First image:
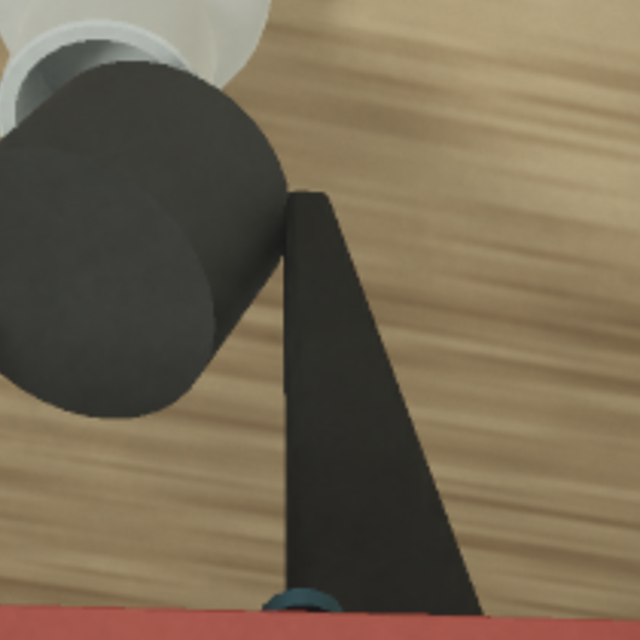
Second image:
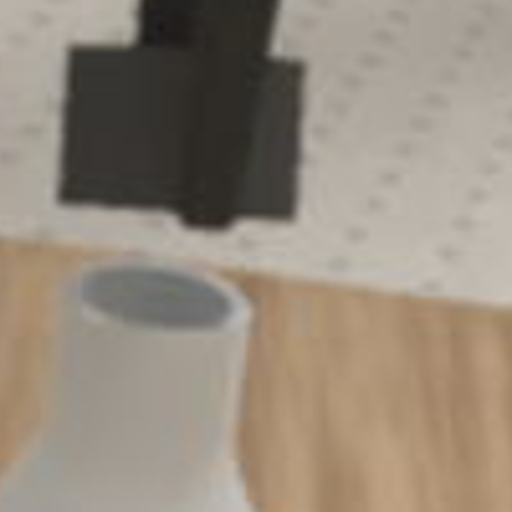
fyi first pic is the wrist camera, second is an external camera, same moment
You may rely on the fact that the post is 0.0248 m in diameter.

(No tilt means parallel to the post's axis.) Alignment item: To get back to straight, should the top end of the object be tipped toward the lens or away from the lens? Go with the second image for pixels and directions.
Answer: The top end should be tipped 20.9° toward the lens.
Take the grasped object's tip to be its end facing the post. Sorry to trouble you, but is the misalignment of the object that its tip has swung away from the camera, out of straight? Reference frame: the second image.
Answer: No
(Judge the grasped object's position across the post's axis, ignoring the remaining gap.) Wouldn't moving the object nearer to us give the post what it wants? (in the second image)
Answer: No
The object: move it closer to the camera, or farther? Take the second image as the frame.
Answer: Farther
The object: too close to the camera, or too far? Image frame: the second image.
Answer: Too close
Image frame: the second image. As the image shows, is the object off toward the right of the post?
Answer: Yes
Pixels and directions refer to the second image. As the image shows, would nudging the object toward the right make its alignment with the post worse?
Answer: Yes
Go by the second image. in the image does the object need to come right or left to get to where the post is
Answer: left
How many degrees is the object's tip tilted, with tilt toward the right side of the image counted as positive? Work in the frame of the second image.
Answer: 4.1°
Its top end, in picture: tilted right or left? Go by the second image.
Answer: left
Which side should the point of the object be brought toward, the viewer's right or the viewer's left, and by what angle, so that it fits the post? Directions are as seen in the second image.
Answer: The viewer's left, 4.1°
